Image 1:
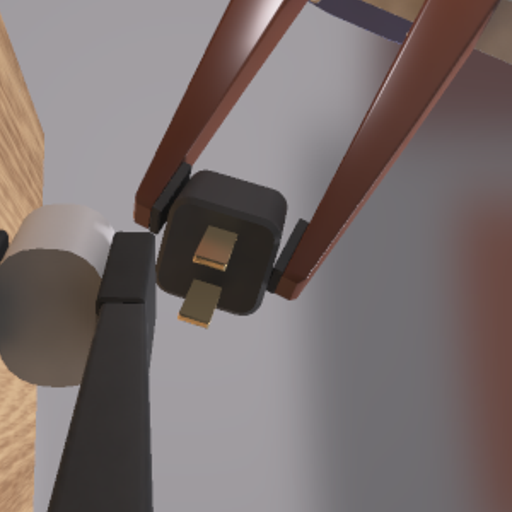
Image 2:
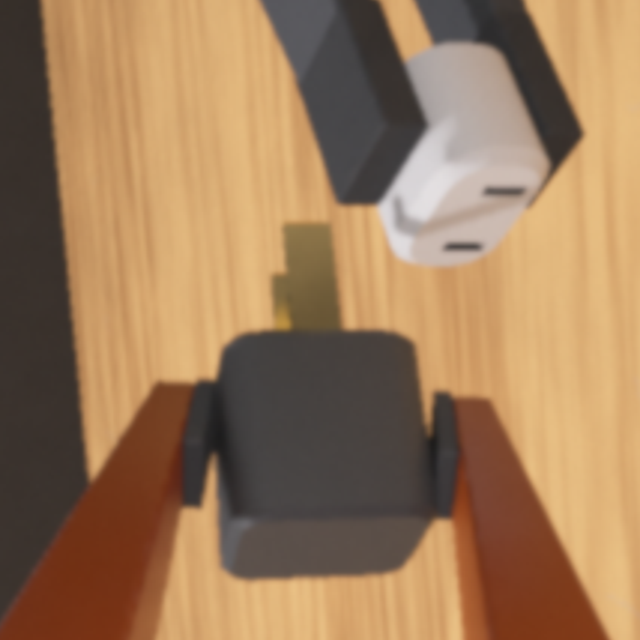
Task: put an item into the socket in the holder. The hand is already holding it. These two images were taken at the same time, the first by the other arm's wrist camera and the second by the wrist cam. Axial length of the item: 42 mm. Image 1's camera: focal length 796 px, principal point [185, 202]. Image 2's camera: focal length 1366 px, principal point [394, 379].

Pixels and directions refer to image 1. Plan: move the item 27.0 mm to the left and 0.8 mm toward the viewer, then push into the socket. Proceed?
No. Tilt the item's tail end 10° to the left and 4° toward the viewer, pivoting on its tip. Twist it 13° clockwise, as seen from its tail end. Then make that move, and guide it straight in.
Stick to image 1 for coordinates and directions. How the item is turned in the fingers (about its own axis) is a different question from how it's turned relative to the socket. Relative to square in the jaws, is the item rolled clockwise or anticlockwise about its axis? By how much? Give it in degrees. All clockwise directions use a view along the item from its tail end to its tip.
Clockwise, 7°
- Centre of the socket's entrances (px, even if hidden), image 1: [60, 265]
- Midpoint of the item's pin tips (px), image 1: [201, 293]
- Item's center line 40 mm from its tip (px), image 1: [229, 225]
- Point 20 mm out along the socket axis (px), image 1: [77, 221]
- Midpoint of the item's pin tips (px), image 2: [299, 249]
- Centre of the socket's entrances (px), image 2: [483, 219]
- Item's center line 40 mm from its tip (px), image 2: [325, 533]
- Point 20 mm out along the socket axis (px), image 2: [531, 340]
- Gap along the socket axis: 1.0 mm
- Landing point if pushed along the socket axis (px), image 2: [297, 243]
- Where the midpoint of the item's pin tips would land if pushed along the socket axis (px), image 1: [201, 295]
